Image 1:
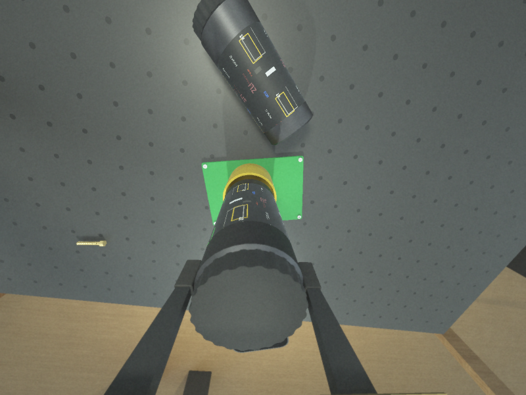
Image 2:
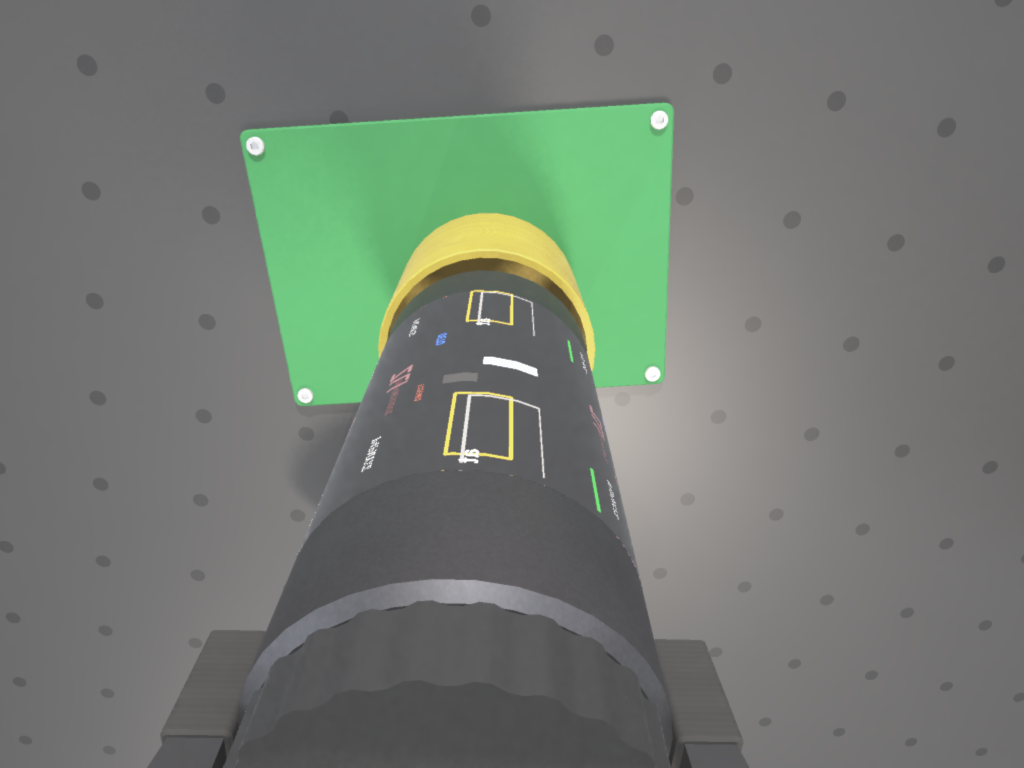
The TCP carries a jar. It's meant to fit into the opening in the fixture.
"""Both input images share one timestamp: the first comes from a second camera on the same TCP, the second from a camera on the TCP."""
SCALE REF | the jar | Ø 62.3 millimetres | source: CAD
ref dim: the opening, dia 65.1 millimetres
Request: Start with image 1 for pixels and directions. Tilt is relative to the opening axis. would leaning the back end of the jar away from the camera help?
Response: yes

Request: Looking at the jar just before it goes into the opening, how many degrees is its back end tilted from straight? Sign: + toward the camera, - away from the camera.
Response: +2°

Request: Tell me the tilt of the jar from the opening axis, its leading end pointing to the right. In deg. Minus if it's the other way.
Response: -1

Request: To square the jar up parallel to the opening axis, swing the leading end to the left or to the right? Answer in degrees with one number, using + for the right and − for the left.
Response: 1

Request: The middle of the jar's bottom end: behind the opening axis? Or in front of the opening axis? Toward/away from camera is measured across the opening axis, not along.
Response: behind

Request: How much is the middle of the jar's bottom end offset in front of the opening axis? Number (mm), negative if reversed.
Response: -0.9

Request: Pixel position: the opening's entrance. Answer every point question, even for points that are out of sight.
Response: (249, 199)

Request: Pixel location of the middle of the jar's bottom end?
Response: (249, 202)

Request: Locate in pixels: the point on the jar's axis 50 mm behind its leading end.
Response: (249, 221)

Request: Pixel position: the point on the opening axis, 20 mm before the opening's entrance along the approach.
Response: (249, 205)

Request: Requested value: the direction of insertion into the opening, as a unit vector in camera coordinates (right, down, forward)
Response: [-0.05, -0.38, 0.92]

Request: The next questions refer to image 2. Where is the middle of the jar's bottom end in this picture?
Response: (486, 365)

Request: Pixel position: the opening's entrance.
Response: (487, 356)

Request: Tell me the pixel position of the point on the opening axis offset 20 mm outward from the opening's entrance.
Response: (486, 381)

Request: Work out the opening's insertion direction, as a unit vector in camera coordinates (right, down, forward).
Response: [-0.02, -0.42, 0.91]

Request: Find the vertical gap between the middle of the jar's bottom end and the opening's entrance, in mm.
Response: 9.4 mm

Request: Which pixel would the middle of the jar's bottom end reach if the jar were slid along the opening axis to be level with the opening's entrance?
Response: (487, 353)

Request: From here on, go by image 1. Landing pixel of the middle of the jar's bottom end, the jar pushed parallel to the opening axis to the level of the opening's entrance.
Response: (249, 199)

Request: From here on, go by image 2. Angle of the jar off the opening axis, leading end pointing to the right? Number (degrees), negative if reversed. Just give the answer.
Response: 1
